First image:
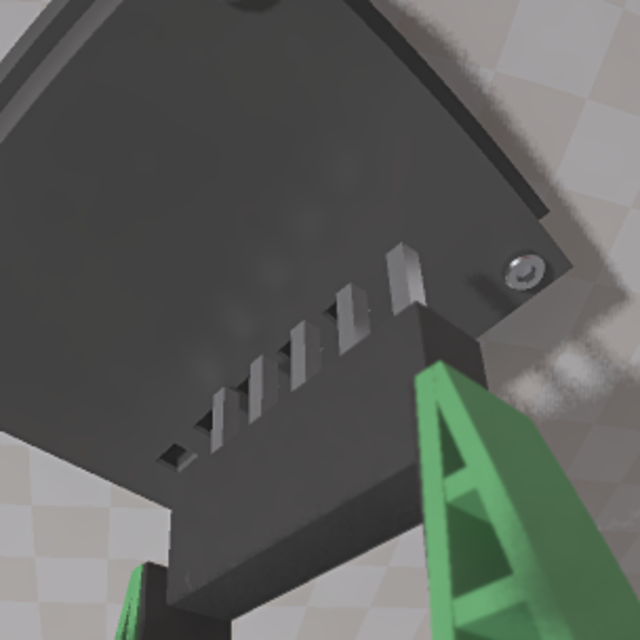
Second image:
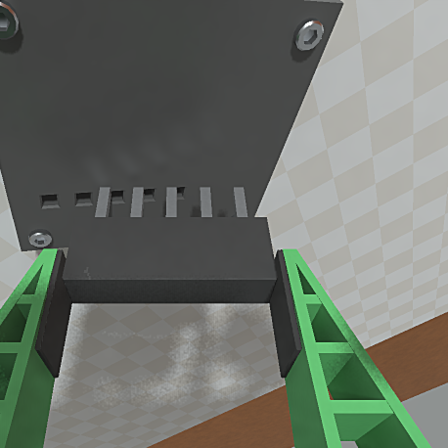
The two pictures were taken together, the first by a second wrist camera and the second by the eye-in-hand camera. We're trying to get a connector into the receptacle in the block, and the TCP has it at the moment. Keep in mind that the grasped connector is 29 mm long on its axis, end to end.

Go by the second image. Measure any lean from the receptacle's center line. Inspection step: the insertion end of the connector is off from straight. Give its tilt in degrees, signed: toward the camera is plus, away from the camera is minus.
-3°
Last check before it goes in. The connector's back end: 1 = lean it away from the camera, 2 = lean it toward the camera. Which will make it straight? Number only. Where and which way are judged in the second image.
1
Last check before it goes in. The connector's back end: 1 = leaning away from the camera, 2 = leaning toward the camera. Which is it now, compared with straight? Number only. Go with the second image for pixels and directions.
2
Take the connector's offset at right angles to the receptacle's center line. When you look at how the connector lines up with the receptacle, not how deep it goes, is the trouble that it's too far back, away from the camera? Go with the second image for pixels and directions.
No
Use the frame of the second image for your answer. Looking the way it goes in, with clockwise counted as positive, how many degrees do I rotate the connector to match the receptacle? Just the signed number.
+9
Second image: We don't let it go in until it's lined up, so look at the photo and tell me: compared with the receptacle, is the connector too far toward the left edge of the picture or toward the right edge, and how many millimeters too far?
Toward the right edge, 13 mm
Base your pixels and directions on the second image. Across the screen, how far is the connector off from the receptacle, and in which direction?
13 mm to the right
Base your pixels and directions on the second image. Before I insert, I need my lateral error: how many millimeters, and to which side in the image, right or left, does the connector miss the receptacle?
13 mm, right
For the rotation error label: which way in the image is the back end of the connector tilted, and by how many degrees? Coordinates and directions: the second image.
Left, 14°
